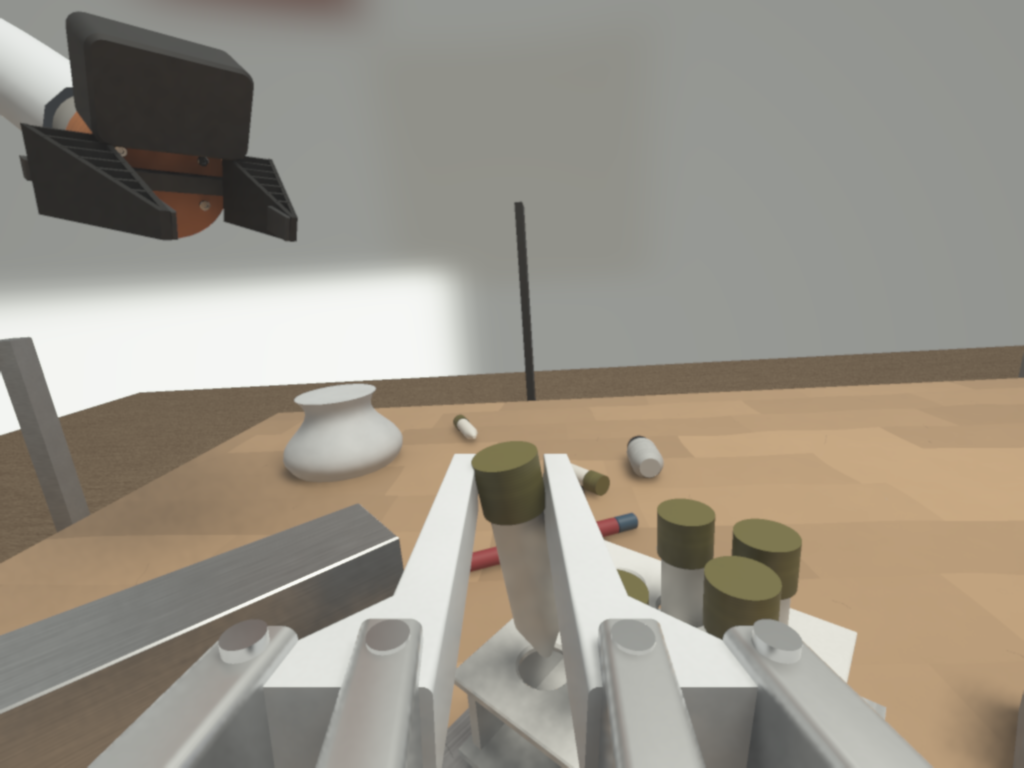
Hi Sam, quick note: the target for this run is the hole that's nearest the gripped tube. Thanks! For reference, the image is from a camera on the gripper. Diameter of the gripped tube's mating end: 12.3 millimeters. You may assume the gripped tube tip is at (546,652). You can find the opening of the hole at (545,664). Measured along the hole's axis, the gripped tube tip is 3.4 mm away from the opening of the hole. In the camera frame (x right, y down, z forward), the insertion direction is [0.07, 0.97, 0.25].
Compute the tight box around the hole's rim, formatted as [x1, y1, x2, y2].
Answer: [518, 643, 572, 687]
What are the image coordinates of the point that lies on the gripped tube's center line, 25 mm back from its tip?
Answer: (528,570)
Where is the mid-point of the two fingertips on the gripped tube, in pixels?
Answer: (510,483)
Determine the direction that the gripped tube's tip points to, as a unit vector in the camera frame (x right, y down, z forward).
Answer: [0.19, 0.94, 0.29]
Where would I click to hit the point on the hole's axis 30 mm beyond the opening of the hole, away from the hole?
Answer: (538,561)
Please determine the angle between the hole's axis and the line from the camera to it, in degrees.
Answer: 45
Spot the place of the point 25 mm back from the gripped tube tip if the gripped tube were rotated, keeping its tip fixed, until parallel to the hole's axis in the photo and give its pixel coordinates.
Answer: (540,566)
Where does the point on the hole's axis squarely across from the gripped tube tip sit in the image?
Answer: (544,653)
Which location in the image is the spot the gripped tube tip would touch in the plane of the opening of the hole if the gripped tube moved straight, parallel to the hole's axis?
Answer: (546,663)
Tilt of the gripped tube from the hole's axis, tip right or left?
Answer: right
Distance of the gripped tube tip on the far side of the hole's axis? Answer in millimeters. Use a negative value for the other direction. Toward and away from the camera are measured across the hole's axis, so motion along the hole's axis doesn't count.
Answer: +0.3
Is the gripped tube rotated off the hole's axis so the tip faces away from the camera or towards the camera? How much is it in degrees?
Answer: 3 deg away
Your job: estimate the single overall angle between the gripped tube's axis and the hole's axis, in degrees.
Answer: 7
